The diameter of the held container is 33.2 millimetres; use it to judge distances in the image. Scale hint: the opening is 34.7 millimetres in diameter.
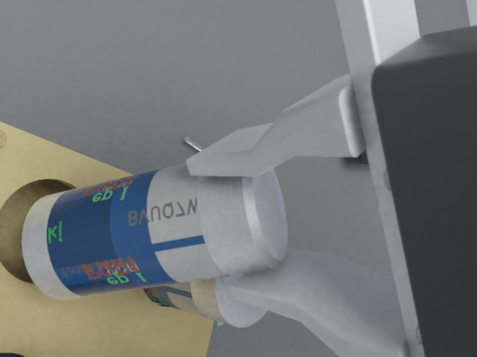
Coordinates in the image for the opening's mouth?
(48, 231)

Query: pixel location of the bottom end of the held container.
(56, 247)

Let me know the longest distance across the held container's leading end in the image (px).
92 px

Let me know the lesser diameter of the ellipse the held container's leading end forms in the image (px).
63 px

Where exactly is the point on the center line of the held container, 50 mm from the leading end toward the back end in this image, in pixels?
(199, 220)

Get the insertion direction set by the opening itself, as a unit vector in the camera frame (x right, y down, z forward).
[-0.73, -0.02, 0.68]

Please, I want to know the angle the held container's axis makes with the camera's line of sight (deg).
50.4°

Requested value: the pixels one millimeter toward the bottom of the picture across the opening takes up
3.1

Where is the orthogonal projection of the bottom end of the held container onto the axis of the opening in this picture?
(60, 233)

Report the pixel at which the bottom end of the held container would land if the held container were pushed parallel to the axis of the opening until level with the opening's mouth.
(44, 244)

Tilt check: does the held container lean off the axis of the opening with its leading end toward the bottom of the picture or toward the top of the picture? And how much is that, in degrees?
Down, 18.6°

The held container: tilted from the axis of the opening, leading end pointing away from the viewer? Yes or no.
No

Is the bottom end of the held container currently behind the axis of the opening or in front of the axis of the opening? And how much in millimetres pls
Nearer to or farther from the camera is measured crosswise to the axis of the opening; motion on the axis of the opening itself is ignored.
In front, 0.1 mm

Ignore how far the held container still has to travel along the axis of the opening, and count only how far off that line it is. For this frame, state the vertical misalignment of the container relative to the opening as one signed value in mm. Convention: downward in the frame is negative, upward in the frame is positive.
-4.3 mm
